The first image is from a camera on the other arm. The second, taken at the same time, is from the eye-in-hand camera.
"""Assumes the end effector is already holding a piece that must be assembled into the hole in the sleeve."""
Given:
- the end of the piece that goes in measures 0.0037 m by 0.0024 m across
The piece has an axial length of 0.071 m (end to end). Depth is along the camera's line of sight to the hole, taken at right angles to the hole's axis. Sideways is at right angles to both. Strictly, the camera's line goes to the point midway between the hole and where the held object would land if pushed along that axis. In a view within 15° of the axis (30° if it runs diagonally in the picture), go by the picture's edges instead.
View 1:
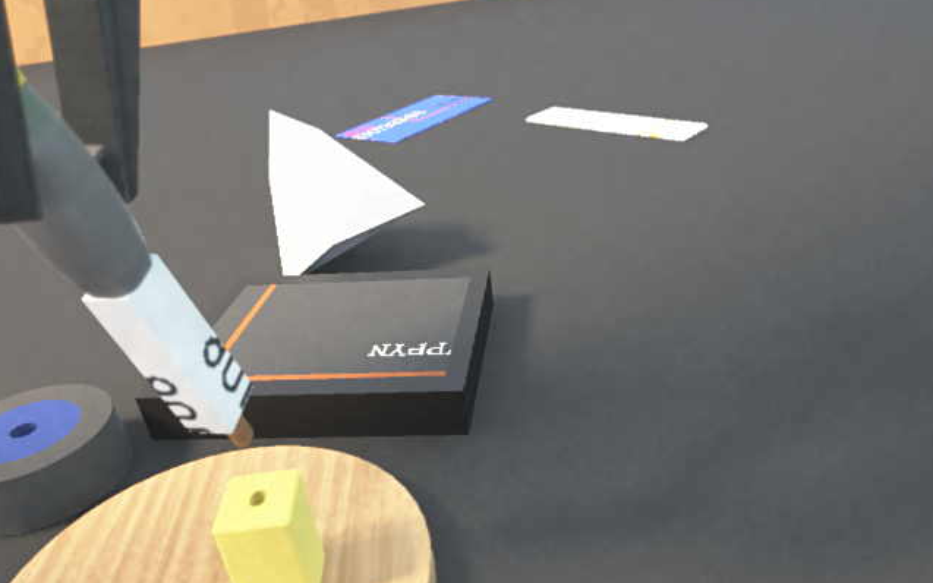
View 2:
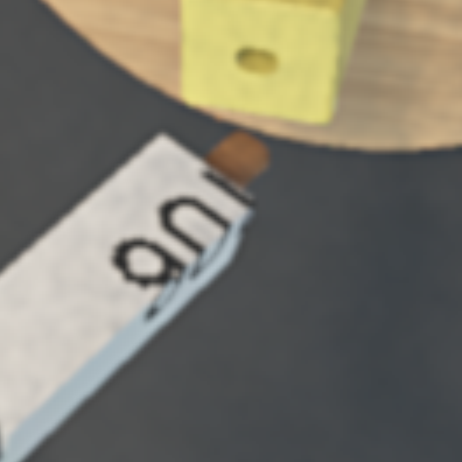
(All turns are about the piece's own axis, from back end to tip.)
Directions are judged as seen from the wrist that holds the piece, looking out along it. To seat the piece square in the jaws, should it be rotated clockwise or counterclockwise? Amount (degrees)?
Counterclockwise, 21°
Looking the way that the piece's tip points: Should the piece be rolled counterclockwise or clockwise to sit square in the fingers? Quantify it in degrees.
Counterclockwise, 21°
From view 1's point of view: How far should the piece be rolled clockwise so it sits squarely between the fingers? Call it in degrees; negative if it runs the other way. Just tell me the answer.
-21
